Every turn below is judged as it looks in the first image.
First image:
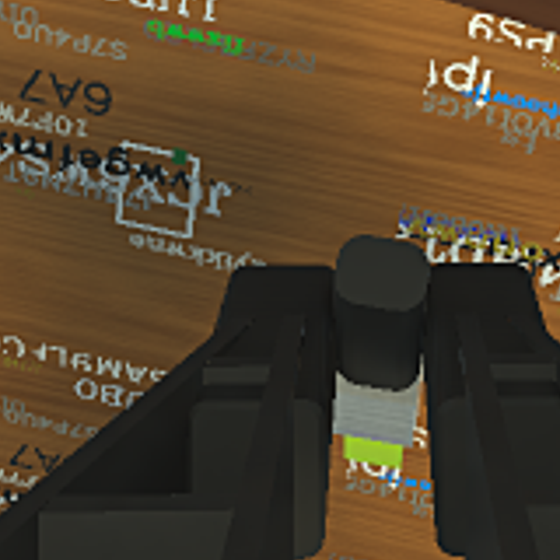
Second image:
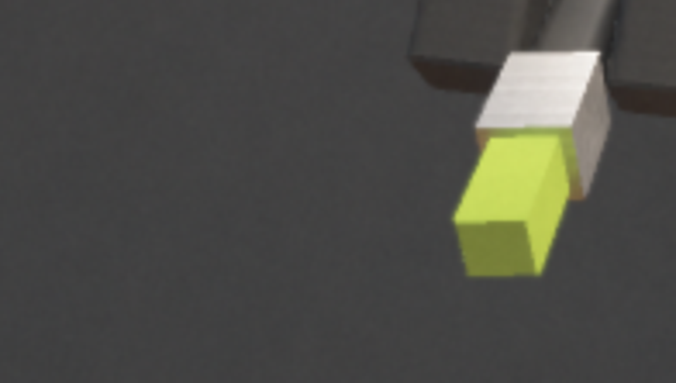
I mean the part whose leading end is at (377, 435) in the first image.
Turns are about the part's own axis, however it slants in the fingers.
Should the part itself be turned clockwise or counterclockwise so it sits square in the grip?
Counterclockwise
